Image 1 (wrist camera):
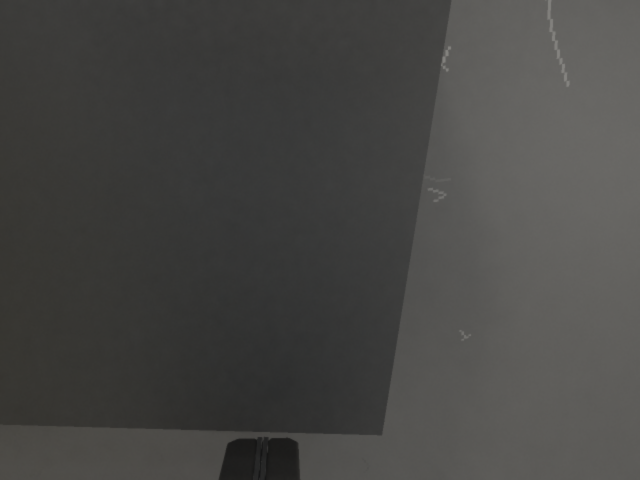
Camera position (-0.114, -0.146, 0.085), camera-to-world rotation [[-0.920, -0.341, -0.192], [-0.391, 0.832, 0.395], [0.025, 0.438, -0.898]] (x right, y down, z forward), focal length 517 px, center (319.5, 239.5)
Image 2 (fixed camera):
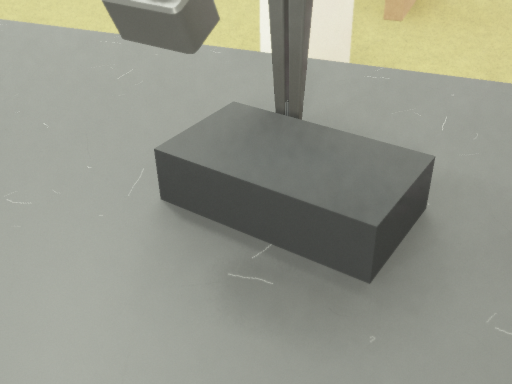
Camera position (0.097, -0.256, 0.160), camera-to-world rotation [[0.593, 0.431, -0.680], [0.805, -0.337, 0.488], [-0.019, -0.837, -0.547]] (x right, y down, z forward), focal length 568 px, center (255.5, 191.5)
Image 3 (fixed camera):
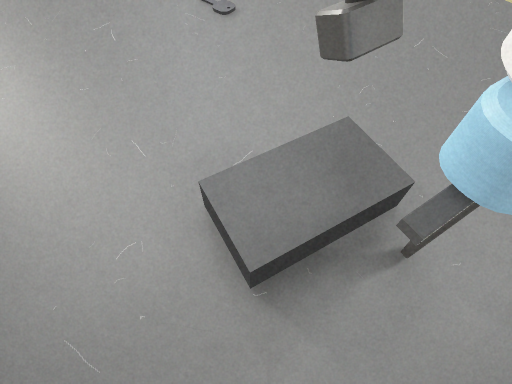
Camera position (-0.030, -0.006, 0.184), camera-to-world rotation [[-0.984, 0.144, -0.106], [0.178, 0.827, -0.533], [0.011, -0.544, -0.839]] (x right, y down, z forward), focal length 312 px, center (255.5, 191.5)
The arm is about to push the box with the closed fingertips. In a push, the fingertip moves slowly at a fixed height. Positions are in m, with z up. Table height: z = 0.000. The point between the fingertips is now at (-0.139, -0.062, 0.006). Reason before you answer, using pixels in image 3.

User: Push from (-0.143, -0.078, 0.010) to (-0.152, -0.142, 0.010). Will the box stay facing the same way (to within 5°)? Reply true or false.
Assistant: Center of mass: (303, 194)
Path: (409, 222) to (381, 144)
Looking along the push, its line passes 0.065 m right of the center of mass.
Pushing on the right turns it counterclockwise.
Answer: false
